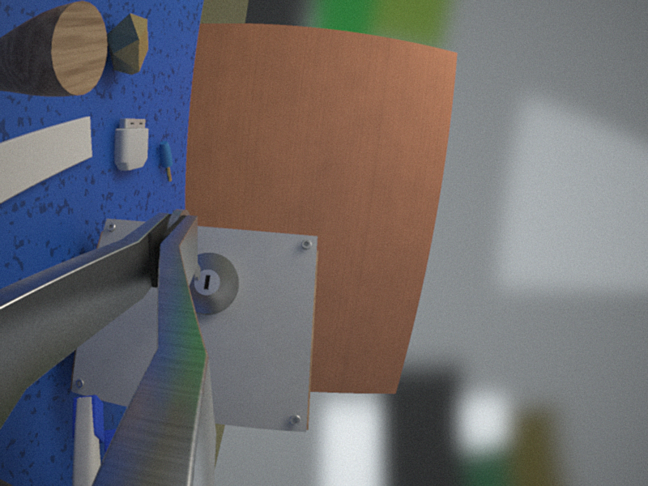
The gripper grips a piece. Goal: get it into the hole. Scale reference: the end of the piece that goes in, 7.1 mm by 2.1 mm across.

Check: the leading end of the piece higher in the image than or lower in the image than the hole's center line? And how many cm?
0.01 cm higher

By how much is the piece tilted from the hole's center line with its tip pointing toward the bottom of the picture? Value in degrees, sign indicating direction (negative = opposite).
0

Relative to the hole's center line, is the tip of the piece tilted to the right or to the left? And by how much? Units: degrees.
3 deg left

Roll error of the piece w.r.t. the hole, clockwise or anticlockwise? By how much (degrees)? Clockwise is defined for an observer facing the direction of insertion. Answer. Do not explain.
0 deg

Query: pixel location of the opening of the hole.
(207,282)

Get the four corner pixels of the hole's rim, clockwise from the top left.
(205,274), (210,275), (208,289), (203,289)

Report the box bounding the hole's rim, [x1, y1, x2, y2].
[203, 274, 210, 289]

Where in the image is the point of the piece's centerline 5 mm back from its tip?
(196,273)

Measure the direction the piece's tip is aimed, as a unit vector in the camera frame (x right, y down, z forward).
[-0.15, 0.39, 0.91]

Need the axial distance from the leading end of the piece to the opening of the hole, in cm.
0.83

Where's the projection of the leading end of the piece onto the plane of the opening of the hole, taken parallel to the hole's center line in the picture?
(202,281)
